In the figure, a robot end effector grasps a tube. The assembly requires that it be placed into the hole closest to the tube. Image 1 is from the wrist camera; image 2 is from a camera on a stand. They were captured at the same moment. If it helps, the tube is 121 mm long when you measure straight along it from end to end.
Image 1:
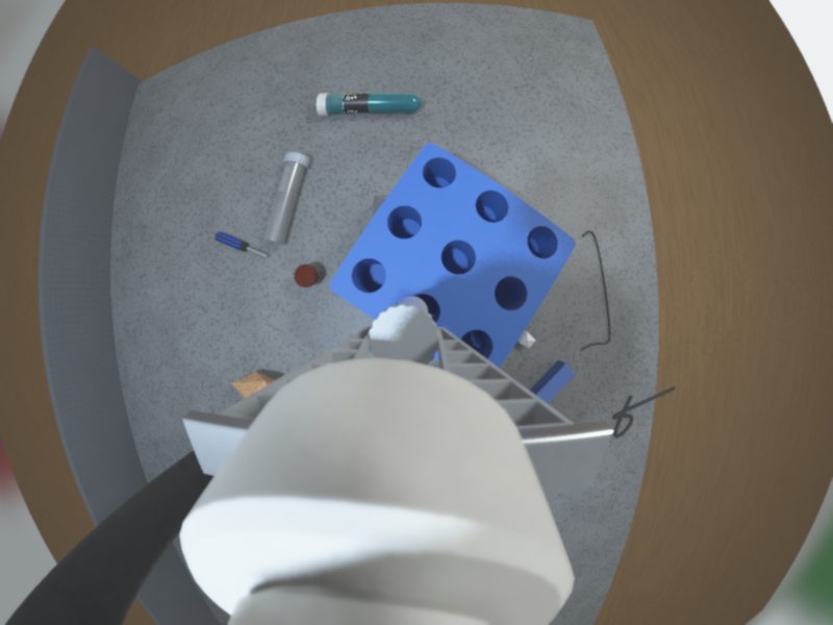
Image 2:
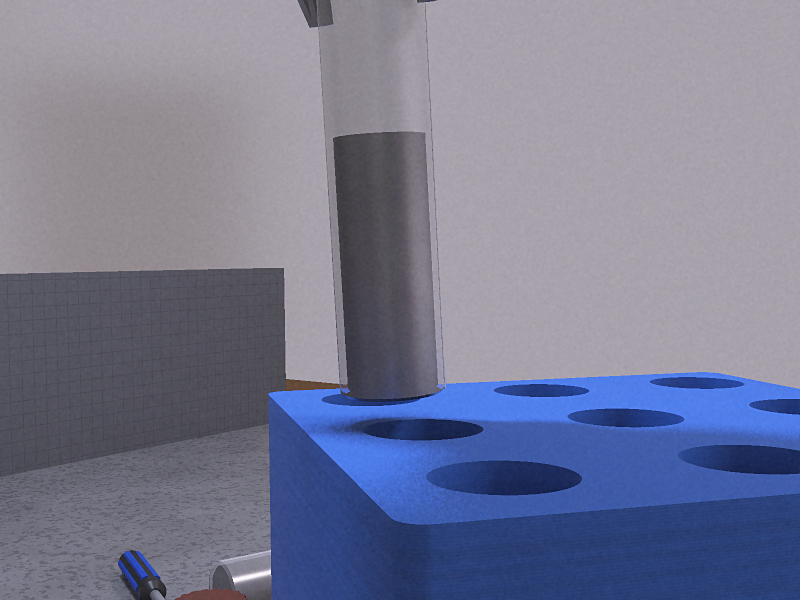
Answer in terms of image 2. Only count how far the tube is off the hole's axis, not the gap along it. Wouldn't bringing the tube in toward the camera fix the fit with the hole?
Yes
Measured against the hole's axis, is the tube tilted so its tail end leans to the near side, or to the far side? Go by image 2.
Near side
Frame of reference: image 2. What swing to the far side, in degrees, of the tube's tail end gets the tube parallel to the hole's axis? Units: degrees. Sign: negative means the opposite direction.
3
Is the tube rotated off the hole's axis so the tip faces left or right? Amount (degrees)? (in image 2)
2° right
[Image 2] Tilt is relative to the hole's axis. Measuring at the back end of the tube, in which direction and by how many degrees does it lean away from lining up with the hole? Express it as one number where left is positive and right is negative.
+2°
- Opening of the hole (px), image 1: (422, 311)
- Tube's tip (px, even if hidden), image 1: (411, 312)
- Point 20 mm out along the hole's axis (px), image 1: (422, 312)
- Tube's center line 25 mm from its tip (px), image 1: (410, 316)
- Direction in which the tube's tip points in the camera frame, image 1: [0.02, -0.11, 0.99]
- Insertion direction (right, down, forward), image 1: [0.02, -0.05, 1.00]
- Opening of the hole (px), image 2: (422, 429)
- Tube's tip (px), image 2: (393, 392)
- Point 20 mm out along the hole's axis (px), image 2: (422, 351)
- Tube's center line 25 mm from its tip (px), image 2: (388, 298)
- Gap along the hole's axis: 8.8 mm
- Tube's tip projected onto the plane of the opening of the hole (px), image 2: (393, 425)
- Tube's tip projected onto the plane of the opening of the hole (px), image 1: (411, 311)
